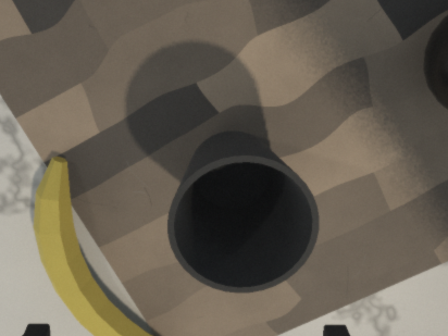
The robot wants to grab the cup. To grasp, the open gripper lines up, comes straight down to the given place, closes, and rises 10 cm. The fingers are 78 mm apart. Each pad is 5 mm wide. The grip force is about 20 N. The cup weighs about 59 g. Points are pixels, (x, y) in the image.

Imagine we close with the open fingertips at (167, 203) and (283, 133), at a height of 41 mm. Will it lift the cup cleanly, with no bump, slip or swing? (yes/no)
yes
